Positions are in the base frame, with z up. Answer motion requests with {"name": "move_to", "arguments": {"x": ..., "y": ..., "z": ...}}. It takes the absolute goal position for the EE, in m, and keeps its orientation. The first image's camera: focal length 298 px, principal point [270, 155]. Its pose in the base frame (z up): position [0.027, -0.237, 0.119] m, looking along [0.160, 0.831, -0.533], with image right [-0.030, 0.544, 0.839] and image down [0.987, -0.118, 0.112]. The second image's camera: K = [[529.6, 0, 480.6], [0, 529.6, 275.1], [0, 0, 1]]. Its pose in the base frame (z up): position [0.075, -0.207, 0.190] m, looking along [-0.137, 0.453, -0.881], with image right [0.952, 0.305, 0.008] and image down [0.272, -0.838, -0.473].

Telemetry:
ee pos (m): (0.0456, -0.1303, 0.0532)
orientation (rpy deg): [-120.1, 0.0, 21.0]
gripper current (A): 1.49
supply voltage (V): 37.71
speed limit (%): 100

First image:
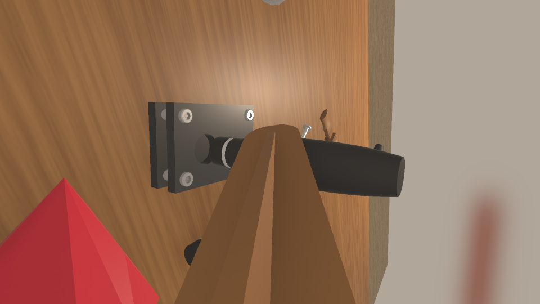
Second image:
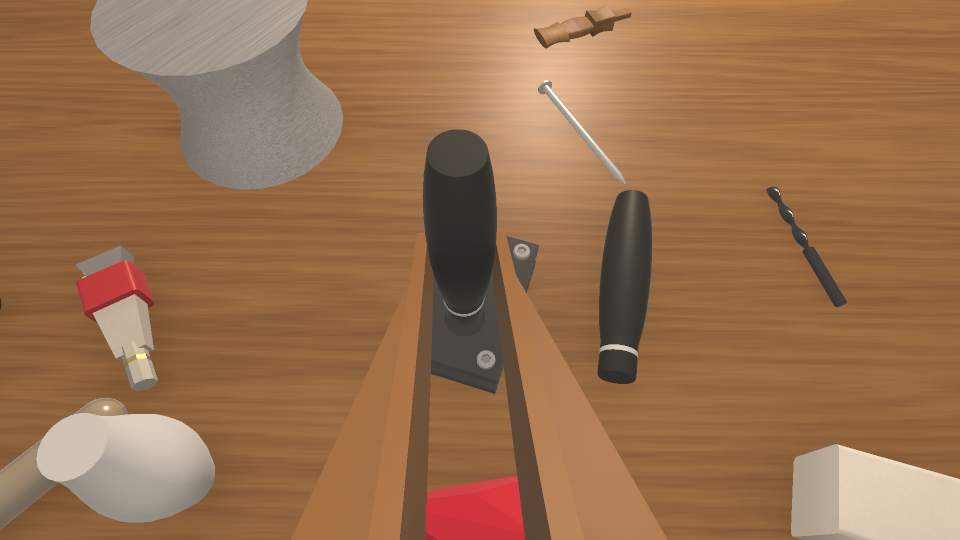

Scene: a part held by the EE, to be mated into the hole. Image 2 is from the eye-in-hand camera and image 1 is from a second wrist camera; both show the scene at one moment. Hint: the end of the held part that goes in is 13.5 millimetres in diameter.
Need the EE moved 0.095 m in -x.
{"name": "move_to", "arguments": {"x": -0.0494, "y": -0.1303, "z": 0.0532}}
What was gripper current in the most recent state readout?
1.49 A
